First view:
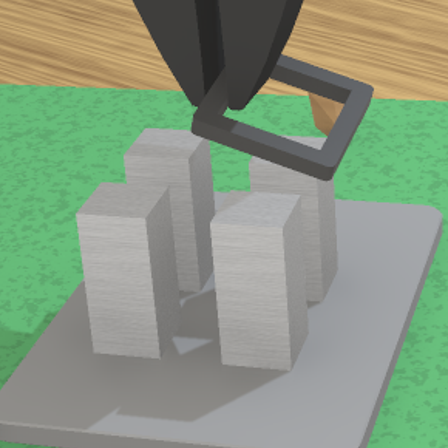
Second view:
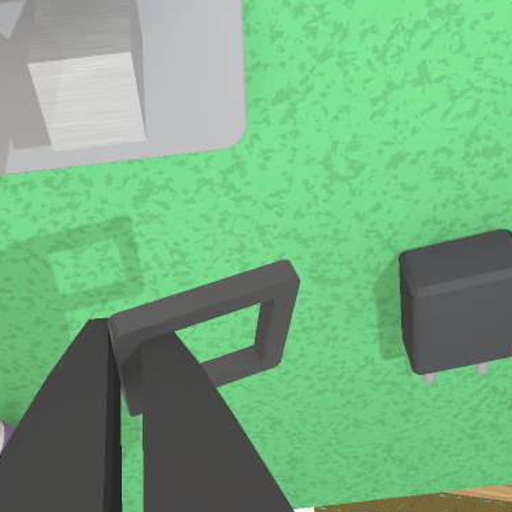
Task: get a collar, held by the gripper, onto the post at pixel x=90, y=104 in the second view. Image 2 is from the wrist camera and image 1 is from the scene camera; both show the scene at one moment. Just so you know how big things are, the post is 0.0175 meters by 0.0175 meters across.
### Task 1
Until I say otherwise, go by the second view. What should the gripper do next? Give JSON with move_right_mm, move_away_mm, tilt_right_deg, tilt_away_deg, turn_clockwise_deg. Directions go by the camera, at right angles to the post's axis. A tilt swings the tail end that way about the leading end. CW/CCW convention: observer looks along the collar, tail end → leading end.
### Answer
{"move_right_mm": -17.9, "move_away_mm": -22.6, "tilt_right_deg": -18, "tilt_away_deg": -10, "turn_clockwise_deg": -3}
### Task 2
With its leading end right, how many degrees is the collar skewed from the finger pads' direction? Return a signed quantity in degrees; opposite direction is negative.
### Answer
-17
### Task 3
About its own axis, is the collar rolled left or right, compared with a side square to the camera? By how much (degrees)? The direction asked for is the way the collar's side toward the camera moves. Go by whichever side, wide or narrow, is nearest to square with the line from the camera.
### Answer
12° right
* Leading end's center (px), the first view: (282, 117)
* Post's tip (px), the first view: (256, 208)
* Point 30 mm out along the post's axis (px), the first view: (247, 91)
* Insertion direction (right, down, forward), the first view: [0.05, 0.89, 0.44]
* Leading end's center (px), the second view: (199, 334)
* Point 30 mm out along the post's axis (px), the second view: (85, 216)
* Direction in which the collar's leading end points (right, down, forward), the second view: [-0.37, -0.83, 0.42]
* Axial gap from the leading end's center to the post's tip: 35 mm
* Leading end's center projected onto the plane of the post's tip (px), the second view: (187, 203)
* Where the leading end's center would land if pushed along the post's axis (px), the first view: (291, 262)
